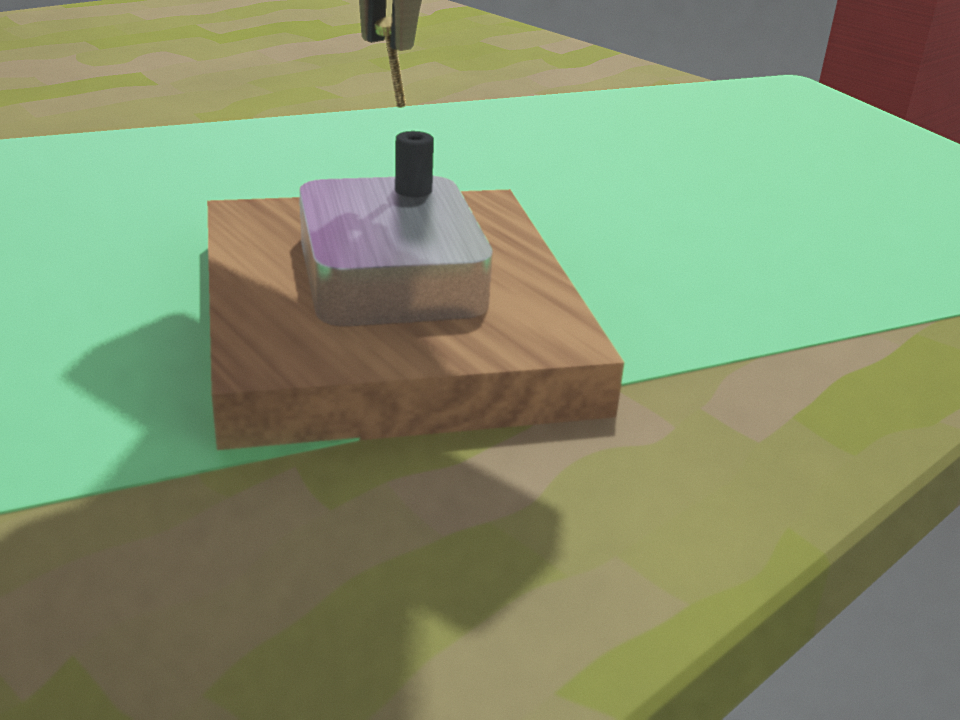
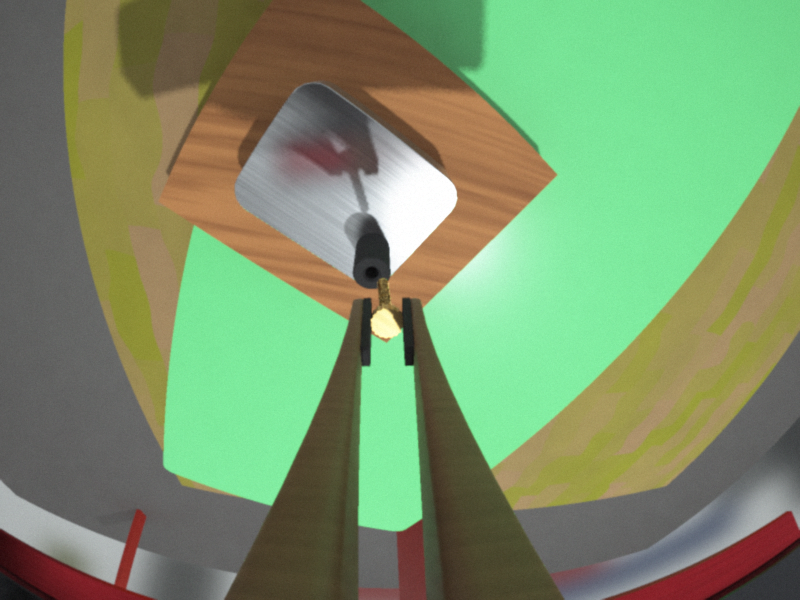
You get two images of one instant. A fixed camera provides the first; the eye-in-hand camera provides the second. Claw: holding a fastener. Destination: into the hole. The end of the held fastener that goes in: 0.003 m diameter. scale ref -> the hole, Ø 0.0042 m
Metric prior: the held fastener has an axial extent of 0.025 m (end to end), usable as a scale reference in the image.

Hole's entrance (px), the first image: (414, 136)
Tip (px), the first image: (401, 105)
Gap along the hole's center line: 0.91 cm
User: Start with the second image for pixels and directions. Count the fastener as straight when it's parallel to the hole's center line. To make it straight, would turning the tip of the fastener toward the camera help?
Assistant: Yes
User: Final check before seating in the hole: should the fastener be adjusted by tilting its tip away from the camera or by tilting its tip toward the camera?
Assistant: It should be adjusted by tilting its tip 12° toward the camera.
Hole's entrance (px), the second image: (371, 273)
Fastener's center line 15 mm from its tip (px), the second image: (385, 304)
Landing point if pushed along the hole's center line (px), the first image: (400, 135)
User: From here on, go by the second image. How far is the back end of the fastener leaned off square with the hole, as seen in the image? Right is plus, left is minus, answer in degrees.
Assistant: 2°
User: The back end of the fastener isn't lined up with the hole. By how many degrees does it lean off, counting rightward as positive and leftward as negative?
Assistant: +2°
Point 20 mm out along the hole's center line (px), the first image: (416, 69)
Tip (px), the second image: (382, 282)
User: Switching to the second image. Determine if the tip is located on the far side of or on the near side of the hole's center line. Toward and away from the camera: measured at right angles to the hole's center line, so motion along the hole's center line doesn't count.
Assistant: Near side
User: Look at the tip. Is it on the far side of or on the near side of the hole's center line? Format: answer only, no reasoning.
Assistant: Near side
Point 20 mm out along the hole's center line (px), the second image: (370, 314)
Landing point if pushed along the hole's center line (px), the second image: (382, 266)
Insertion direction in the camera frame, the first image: [-0.05, 0.85, 0.52]
